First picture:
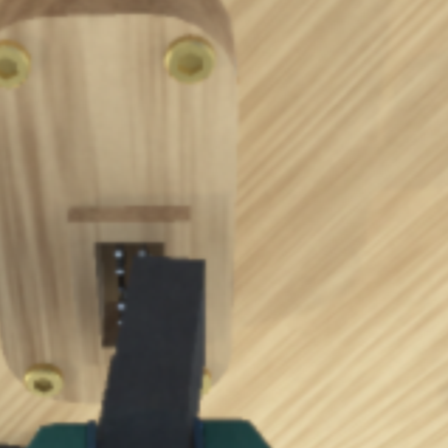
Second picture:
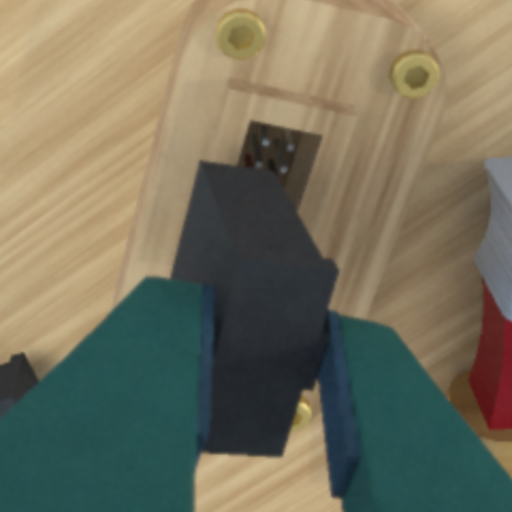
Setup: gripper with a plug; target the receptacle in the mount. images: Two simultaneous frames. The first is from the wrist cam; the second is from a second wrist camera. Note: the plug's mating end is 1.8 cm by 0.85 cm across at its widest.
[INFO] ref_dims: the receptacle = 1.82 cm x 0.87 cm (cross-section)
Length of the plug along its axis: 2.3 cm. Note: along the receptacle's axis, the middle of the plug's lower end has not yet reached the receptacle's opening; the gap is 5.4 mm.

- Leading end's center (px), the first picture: (171, 306)
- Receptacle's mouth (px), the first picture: (131, 297)
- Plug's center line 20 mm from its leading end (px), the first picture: (150, 441)
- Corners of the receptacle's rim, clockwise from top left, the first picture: (94, 242), (164, 242), (166, 347), (101, 347)
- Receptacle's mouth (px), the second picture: (265, 195)
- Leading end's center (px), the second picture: (217, 237)
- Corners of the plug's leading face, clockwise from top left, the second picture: (199, 159), (273, 170), (234, 311), (162, 304)
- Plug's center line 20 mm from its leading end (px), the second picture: (256, 344)
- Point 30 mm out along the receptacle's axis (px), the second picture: (296, 377)
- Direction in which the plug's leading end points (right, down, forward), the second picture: [-0.22, -0.30, 0.93]
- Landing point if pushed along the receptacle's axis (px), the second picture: (215, 211)
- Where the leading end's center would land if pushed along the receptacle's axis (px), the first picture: (171, 276)
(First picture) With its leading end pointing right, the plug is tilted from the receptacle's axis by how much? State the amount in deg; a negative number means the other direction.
+6
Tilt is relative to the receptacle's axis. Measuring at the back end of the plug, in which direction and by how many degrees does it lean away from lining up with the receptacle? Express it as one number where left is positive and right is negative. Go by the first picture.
+6°
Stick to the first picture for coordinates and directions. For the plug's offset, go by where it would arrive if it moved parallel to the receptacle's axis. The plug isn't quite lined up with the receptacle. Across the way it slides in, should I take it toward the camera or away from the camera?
away
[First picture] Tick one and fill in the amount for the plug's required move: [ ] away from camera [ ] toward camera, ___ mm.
Away from camera, 4 mm
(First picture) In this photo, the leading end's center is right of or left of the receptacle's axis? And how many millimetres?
Right, 5 mm
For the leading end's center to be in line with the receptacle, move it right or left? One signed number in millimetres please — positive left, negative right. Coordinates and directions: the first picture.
+5
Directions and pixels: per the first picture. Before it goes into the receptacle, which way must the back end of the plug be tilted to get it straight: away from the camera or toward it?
The back end must be tilted 7° toward the camera.
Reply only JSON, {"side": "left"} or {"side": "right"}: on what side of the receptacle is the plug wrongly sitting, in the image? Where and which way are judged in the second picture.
{"side": "left"}
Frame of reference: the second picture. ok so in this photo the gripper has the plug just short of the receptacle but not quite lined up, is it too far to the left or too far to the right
too far to the left
